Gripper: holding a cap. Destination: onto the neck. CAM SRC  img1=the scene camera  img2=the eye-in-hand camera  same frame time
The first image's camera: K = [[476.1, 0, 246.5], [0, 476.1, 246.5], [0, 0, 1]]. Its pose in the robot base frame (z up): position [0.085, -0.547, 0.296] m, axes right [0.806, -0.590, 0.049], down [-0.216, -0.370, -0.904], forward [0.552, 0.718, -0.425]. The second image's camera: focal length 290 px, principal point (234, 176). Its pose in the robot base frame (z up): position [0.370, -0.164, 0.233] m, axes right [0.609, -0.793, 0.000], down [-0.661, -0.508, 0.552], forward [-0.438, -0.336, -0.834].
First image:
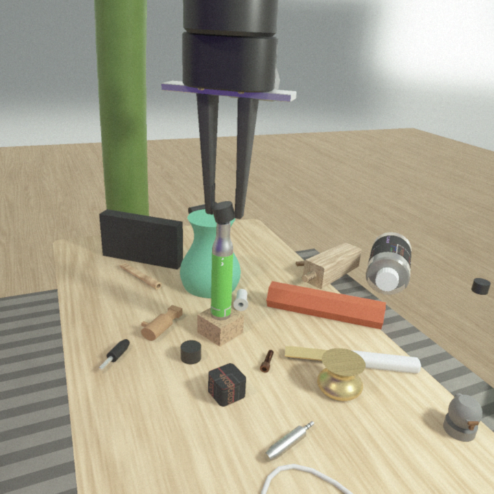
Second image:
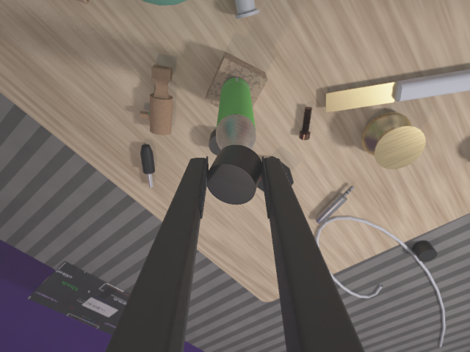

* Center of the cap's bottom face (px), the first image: (225, 219)
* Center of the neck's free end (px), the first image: (223, 222)
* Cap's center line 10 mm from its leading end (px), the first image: (222, 209)
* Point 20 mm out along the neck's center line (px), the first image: (224, 202)
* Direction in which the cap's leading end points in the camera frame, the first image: [0.23, 0.88, 0.42]
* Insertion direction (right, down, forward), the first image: [-0.05, 0.90, 0.43]
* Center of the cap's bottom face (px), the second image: (239, 164)
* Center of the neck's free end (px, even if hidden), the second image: (236, 164)
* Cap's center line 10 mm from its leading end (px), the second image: (233, 179)
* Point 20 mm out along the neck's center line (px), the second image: (236, 191)
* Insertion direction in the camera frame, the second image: [0.00, -0.55, 0.83]
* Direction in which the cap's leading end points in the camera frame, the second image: [0.26, -0.60, 0.76]
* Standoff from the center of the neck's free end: 3 mm
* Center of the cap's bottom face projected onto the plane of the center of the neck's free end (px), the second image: (239, 161)
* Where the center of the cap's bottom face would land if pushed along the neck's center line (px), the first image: (225, 221)
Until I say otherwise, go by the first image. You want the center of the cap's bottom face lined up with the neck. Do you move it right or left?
Left
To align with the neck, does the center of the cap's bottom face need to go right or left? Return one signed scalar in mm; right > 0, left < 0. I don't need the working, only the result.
-2
